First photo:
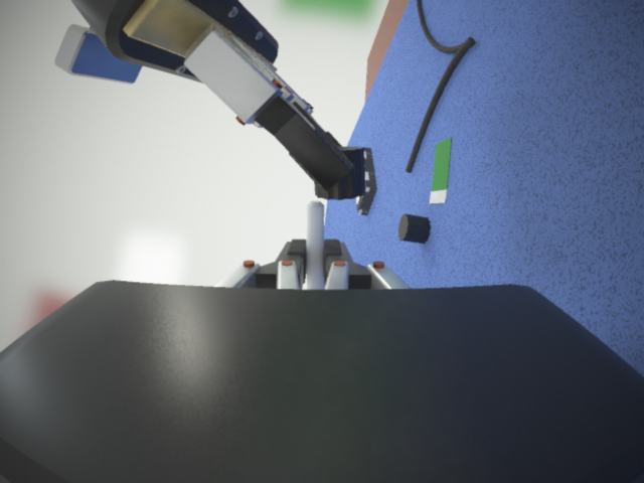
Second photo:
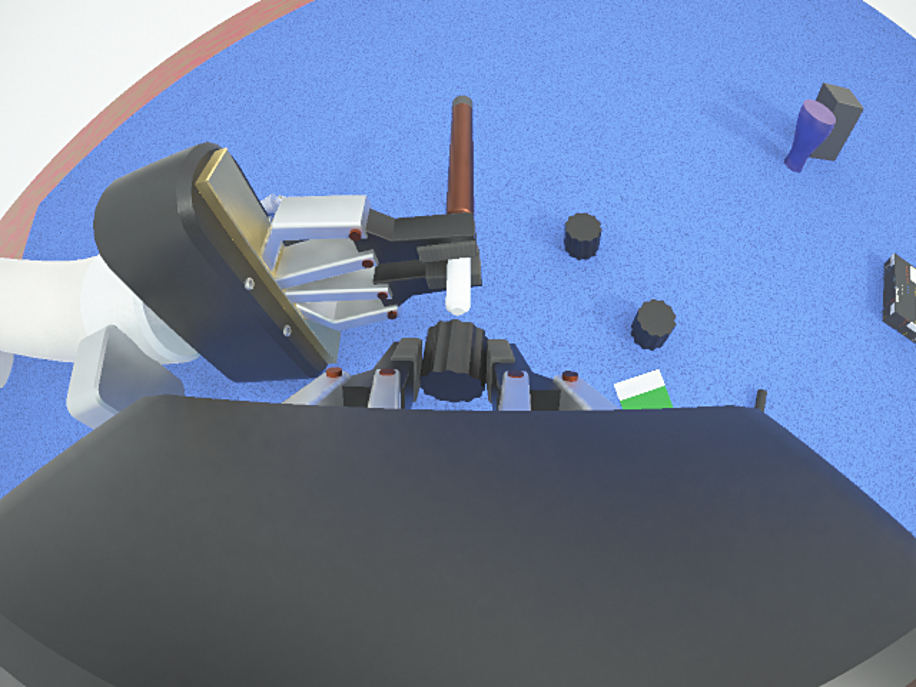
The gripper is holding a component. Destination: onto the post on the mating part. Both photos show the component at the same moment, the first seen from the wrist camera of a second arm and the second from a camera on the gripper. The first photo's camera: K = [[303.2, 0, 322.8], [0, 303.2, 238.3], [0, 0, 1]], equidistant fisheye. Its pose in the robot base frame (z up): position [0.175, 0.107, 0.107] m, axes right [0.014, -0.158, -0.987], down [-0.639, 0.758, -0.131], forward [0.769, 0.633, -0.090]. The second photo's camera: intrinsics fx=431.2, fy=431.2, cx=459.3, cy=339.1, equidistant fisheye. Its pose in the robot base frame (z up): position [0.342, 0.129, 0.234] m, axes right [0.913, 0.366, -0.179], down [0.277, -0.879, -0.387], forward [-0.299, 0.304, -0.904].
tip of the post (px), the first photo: (315, 201)
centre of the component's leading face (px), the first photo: (340, 193)
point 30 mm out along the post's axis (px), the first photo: (315, 136)
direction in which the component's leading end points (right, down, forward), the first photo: [0.06, 0.93, 0.37]
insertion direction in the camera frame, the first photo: [-0.01, 0.95, 0.30]
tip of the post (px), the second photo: (457, 311)
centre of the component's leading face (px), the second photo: (457, 338)
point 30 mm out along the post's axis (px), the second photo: (456, 389)
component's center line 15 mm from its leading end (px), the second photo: (453, 373)
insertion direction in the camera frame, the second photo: [0.02, -0.85, 0.52]
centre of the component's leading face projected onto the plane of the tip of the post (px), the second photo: (457, 329)
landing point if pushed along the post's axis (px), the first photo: (340, 202)

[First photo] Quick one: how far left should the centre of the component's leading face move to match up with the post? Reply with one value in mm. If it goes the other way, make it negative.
11.5

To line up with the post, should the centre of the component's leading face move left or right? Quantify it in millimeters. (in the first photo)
11.5 mm left

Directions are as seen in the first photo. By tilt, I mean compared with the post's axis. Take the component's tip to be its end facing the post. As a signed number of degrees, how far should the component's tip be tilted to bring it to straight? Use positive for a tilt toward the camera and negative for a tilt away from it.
+4°

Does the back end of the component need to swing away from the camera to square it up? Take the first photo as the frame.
Yes

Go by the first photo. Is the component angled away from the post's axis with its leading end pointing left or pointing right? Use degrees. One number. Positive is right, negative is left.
4

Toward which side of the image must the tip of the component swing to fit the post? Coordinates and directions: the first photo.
Left
